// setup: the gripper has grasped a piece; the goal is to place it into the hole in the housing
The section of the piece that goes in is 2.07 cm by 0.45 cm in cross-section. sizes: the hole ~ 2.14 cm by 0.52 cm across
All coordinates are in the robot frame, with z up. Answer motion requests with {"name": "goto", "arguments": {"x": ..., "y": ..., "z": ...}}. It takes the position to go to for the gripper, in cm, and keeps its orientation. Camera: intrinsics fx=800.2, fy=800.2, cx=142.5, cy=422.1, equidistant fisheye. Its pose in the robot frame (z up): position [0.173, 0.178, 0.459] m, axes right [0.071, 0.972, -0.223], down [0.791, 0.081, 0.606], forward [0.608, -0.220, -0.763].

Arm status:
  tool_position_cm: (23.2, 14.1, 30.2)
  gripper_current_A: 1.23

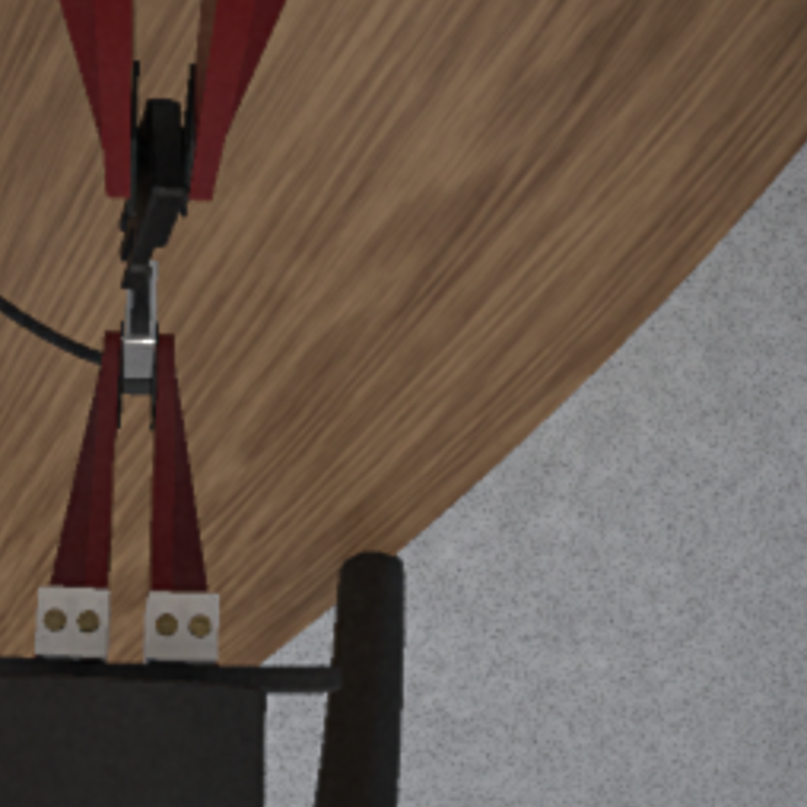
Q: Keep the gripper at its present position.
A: {"name": "goto", "arguments": {"x": 23.2, "y": 14.1, "z": 30.2}}
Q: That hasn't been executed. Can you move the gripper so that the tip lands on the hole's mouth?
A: {"name": "goto", "arguments": {"x": 24.9, "y": 14.1, "z": 29.3}}
